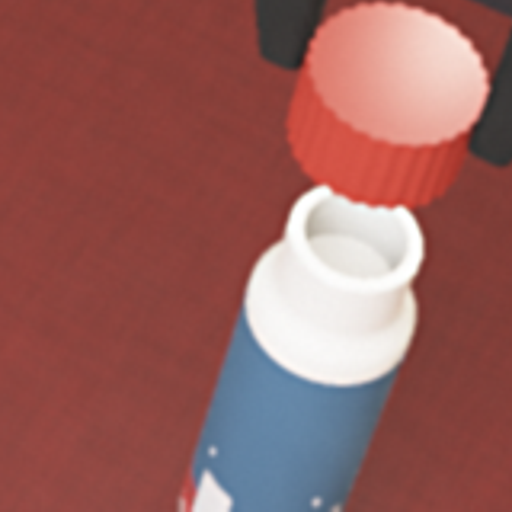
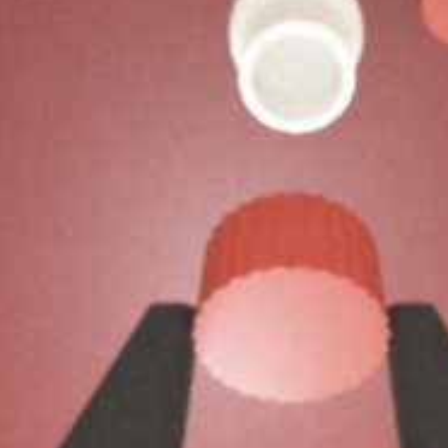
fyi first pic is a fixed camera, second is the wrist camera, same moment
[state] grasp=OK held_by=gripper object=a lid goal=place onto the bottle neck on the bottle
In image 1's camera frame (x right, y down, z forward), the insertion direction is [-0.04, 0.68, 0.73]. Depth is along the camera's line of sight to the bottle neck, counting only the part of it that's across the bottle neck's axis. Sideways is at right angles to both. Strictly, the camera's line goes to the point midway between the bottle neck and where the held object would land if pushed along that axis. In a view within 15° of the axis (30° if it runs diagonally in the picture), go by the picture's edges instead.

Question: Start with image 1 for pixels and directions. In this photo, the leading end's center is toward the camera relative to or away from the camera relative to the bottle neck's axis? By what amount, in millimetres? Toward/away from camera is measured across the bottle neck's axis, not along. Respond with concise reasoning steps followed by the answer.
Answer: Image 1: leading end at (374,138), bottle neck at (356,236)
Image 2: leading end at (291,263), bottle neck at (296,80)
Let g be the gap along the axis, d the offset away from image 1's camera, and s the offset to the right in image 1
s ≈ -2.4 mm
In image 1 it looks 15.4 mm out along the axis: 0.61 g + 0.79 d = 15.4
In image 2 it looks 27.8 mm out along the axis: 0.42 g - 0.9 d - 0.09 s = 27.8
Solving: g = 40.5 mm, d = -11.8 mm
Final answer: Toward, 11.8 mm
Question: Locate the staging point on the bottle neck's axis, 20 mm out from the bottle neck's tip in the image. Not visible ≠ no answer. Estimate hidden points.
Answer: (381,165)
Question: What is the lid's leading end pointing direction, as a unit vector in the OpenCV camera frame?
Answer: [-0.04, 0.68, 0.73]
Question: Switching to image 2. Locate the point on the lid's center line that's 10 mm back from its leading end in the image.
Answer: (291,307)
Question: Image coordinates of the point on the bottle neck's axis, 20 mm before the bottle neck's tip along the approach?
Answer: (297,132)
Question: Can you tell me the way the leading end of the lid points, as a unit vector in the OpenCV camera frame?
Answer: [0.00, -0.69, 0.73]
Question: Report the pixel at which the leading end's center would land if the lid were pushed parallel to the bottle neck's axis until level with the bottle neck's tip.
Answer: (291,135)
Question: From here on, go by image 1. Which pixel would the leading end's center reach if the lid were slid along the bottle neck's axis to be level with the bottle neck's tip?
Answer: (323,283)
